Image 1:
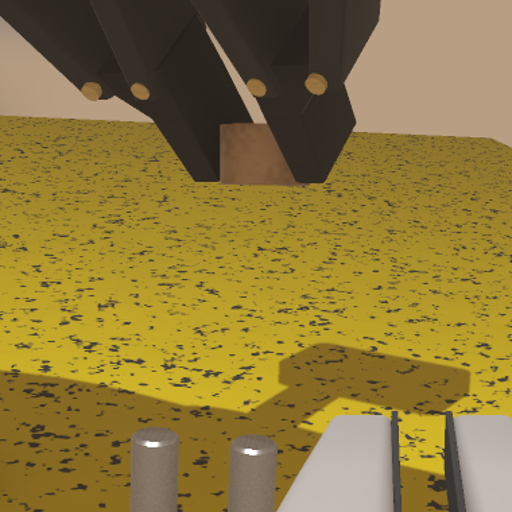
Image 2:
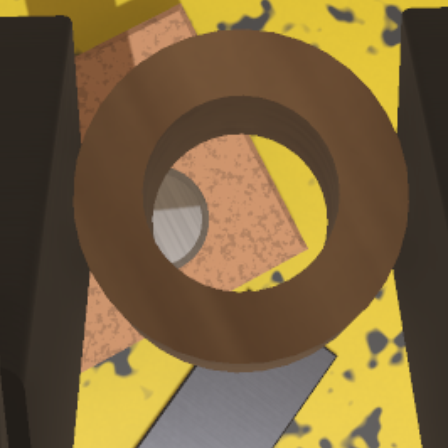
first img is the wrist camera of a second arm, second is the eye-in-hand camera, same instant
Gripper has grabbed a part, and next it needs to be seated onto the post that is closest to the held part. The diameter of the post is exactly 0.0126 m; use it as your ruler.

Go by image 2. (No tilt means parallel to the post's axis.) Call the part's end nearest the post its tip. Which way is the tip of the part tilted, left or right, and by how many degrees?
Right, 8 degrees

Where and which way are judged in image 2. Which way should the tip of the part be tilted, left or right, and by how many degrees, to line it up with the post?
Left, 8 degrees

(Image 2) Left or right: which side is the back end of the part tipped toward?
Left

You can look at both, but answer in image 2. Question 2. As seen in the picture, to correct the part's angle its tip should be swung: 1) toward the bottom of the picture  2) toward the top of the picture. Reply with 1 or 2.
2
